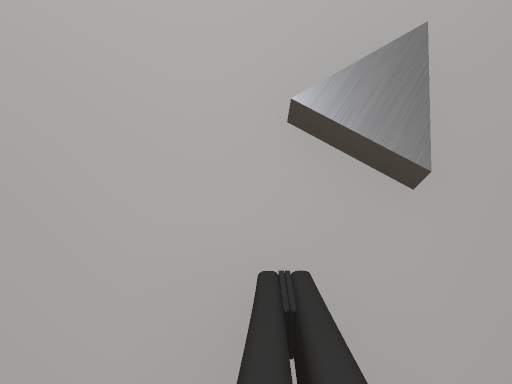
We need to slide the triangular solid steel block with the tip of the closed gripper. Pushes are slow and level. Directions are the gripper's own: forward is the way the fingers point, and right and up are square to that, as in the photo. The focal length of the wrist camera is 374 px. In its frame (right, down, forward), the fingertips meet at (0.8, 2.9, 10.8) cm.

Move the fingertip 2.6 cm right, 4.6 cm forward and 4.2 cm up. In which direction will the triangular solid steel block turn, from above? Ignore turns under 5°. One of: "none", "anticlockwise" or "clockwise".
clockwise
